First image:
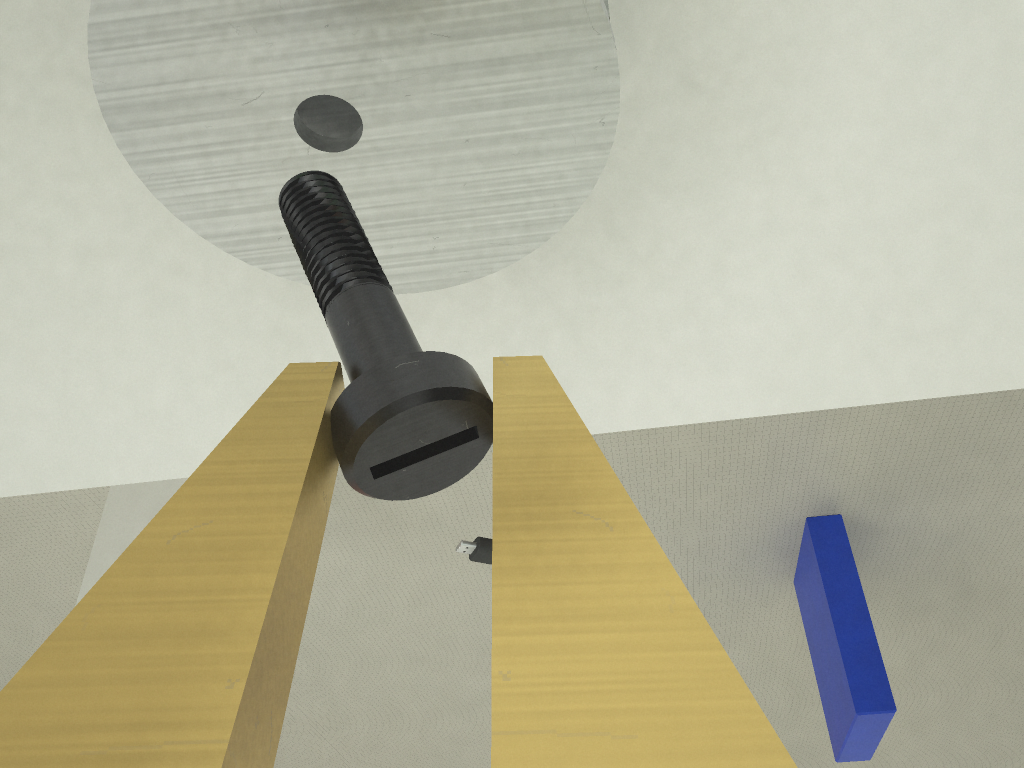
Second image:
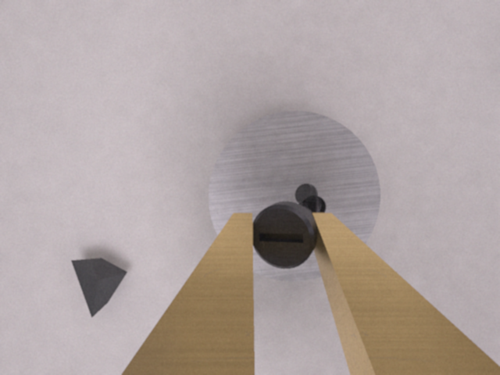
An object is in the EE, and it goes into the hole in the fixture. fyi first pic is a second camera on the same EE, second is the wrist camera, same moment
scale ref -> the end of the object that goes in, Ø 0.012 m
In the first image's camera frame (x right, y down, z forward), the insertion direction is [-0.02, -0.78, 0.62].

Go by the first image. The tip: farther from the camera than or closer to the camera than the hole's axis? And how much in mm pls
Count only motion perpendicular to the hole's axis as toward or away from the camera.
2.8 mm closer

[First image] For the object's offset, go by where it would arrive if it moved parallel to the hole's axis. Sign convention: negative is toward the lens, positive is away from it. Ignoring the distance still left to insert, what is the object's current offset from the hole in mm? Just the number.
-2.8

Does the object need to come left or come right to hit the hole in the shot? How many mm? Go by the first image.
Right, 1.0 mm

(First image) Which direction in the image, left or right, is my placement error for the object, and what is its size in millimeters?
Left, 1.0 mm

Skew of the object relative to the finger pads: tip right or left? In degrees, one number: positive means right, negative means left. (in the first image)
-21.7

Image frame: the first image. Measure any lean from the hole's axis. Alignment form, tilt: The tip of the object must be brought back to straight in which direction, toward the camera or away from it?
The tip must be brought back 9.2° toward the camera.

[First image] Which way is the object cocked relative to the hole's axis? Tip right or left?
Left
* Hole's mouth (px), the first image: (328, 124)
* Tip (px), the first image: (310, 197)
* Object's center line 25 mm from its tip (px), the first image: (350, 285)
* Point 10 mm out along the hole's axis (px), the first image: (323, 156)
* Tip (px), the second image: (314, 206)
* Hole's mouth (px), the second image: (306, 194)
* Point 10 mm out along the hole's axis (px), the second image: (309, 196)
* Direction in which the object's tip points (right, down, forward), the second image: [0.37, -0.12, 0.92]
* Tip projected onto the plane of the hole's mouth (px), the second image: (306, 200)
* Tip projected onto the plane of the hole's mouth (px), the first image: (325, 111)

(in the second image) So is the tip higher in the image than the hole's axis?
No

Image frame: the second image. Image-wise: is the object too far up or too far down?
Too far down
